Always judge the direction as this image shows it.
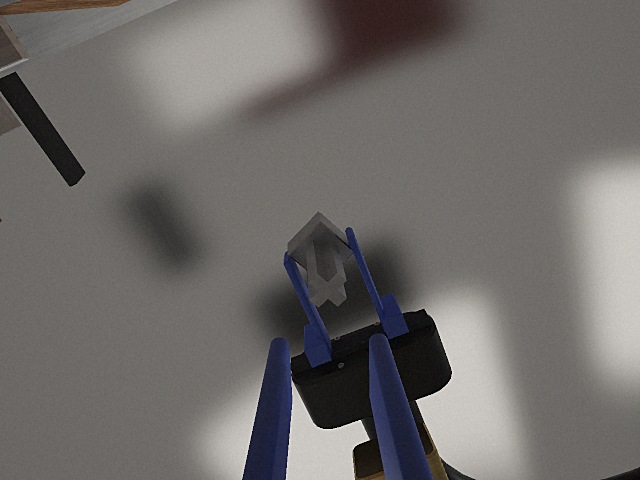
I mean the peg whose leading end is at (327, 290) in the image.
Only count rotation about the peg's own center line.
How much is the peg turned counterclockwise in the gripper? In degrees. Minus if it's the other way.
+25.0

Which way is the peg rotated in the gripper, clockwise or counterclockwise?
Counterclockwise
